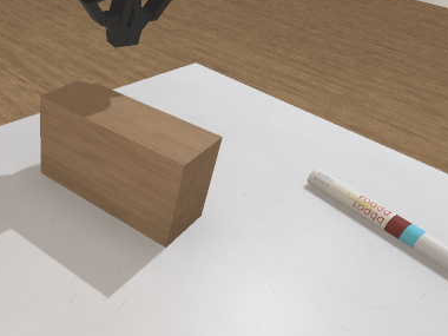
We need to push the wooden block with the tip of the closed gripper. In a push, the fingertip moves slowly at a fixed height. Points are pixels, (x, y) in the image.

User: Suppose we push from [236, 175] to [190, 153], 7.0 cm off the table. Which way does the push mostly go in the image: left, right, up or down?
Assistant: left

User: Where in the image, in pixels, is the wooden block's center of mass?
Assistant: [121, 156]

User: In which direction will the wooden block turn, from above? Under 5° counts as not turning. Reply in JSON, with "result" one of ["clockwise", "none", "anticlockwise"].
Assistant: {"result": "none"}
